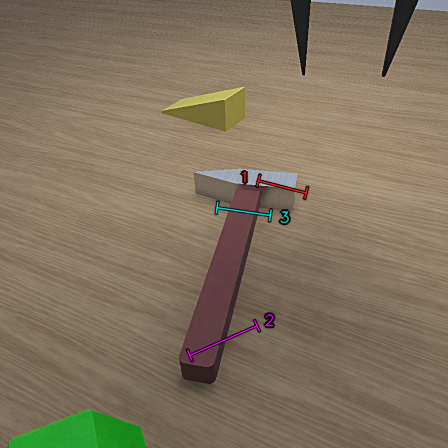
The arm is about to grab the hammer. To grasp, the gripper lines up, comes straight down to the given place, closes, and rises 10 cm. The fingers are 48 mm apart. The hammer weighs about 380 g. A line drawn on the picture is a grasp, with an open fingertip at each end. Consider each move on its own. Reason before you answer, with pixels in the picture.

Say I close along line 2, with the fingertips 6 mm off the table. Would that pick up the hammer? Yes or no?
Open fingertips: [189, 355] and [257, 325]
Way in: a finger hits the hammer at [184, 344].
Answer: No

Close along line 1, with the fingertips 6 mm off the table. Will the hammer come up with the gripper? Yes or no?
Open fingertips: [258, 180] and [306, 192]
Way in: clear.
The fingers overlap it by 18 mm from their tips.
They meet a corner or a slope.
That's too steep for friction to hold.
Answer: No
